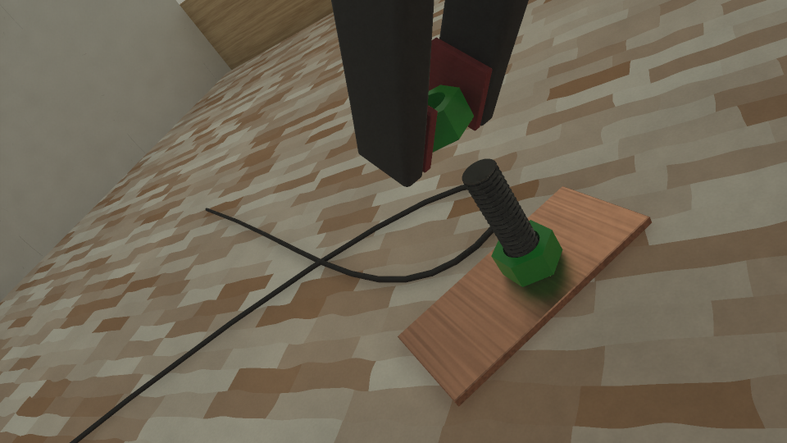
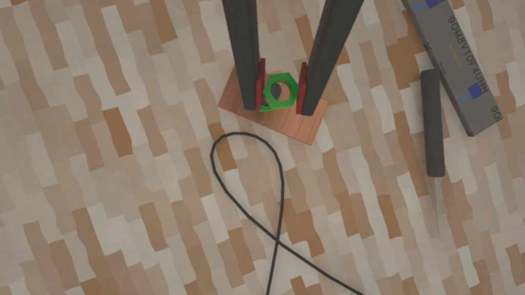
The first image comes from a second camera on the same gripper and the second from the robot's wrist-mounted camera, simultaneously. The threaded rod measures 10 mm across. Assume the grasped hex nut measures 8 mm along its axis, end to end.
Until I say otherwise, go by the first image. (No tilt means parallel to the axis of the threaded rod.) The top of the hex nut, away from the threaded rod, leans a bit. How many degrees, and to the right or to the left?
1.7° to the right

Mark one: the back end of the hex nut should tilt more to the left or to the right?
left

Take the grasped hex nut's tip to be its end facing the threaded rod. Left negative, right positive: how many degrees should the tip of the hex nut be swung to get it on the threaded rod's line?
1.7°

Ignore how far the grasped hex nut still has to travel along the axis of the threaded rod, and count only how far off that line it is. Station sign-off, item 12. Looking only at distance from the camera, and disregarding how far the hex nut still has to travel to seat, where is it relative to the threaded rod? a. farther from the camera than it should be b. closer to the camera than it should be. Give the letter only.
a

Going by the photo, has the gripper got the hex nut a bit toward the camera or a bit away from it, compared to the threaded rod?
A bit away from the camera, 2.2 mm.

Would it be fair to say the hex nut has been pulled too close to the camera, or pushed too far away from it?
pushed

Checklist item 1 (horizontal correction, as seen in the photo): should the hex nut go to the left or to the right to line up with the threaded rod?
Right
